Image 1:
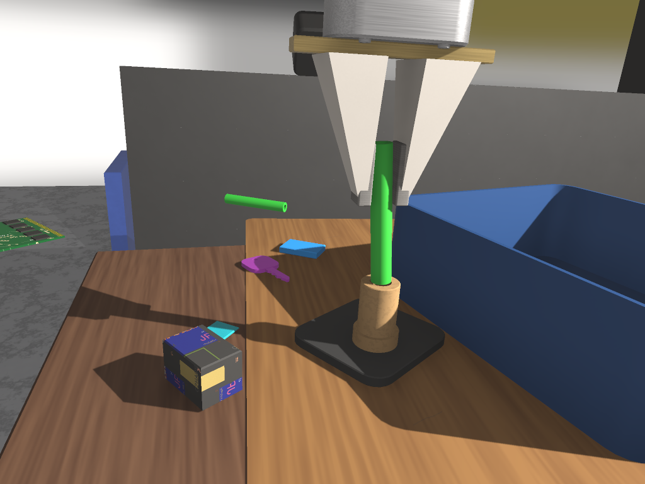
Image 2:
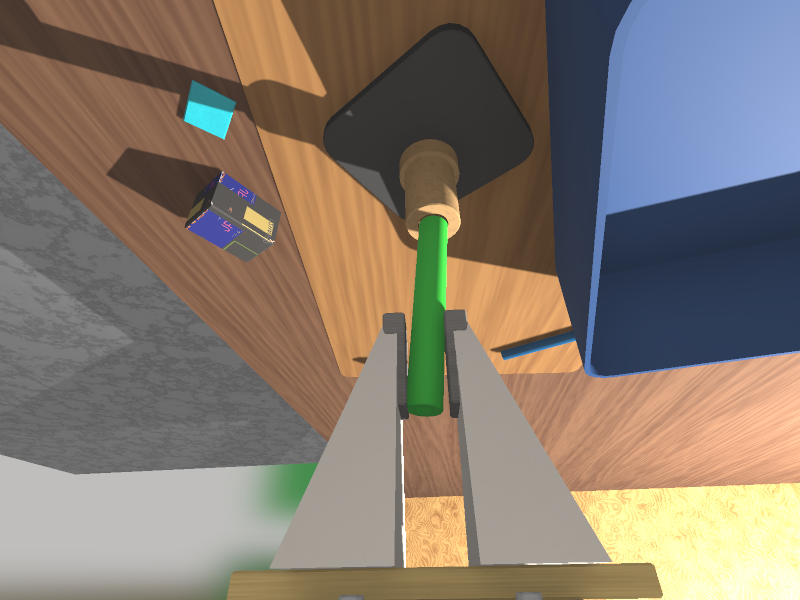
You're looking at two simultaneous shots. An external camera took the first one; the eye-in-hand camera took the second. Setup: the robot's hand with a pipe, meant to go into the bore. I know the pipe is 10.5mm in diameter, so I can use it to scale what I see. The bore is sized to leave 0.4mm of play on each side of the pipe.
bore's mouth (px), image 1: x=380, y=281
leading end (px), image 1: x=380, y=280
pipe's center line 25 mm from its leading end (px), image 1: x=381, y=234
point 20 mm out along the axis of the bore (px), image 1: x=384, y=244
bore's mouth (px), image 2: x=433, y=224
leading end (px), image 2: x=433, y=226
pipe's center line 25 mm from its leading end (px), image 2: x=430, y=280
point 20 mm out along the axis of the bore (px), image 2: x=436, y=267
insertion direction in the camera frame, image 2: [-0.02, -0.83, 0.56]
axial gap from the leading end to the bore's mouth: 0.6 mm
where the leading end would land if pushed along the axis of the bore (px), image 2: x=433, y=224
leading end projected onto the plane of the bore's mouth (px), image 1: x=380, y=281
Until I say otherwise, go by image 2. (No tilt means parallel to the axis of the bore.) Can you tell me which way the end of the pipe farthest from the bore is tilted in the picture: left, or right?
Left
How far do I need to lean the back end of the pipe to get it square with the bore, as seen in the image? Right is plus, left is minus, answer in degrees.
5°
